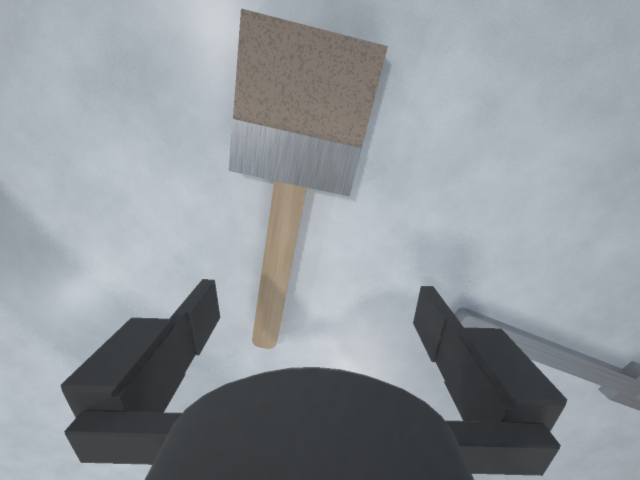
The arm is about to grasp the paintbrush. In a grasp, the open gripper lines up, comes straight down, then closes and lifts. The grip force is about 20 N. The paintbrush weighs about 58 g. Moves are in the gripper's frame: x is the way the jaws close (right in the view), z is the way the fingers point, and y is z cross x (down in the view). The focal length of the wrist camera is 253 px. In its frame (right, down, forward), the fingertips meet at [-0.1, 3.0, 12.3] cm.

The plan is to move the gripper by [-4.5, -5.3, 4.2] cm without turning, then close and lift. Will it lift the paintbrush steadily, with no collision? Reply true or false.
false
